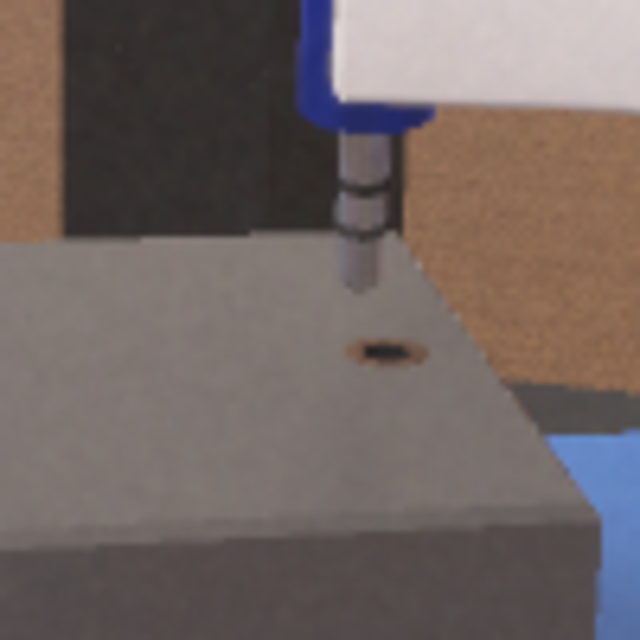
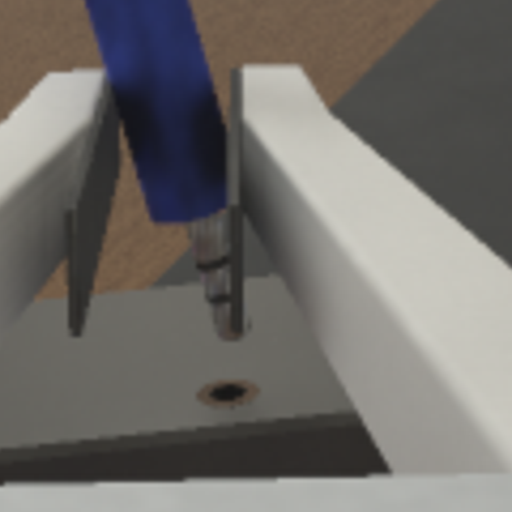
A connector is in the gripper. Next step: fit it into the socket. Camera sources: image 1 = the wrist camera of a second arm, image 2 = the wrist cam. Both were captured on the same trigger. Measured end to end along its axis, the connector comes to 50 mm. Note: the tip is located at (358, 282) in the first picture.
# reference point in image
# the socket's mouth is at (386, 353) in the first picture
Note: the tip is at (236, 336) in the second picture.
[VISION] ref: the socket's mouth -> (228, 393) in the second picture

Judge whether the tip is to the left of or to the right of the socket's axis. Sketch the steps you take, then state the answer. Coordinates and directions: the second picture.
Tip at (236, 336), socket at (228, 393)
Gap along the axis ≈ 5.0 mm
Pushed straight in, it lands at (240, 383)
Its miss has a component of 13.0 px right
Scale that way ≈ 10.11 px/mm
Offset = 13.0 / 10.11 = 1.3 mm
Answer: right
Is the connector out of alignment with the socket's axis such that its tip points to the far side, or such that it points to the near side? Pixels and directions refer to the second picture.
near side
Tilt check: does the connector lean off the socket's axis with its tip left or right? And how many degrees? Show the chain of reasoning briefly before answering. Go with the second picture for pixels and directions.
Tip at (236, 336)
30 mm back along its center line: (151, 50)
If it were straight, that would be at (210, 41)
The difference has a component of 59.0 px left
At about 10.41 px/mm, that's 59.0 / 10.41 = 5.7 mm
Its back end leans asin(5.7 / 30) = 11° that way, so its tip points right
Answer: right, 11°
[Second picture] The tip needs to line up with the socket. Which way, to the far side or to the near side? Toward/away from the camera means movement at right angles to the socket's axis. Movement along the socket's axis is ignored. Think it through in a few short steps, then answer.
The second picture: tip at (236, 336), socket at (228, 393)
The first picture: tip at (358, 282), socket at (386, 353)
Let g be the gap along the axis, d the offset away from the second picture's camera, and s the offset to the right in the second picture
s ≈ 1.3 mm
In the second picture it looks 5.3 mm out along the axis: 0.91 g + 0.42 d = 5.3
In the first picture it looks -2.2 mm across the axis (right is positive): -0.98 d - 0.18 s = -2.2
Solving: g = 4.9 mm, d = 2.0 mm
Answer: near side
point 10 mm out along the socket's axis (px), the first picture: (392, 219)
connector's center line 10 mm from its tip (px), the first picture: (364, 156)
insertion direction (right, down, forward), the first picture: [-0.06, 0.92, 0.38]
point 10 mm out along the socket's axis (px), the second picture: (219, 296)
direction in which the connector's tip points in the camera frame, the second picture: [0.27, 0.95, 0.14]
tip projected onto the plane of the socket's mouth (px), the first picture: (356, 347)
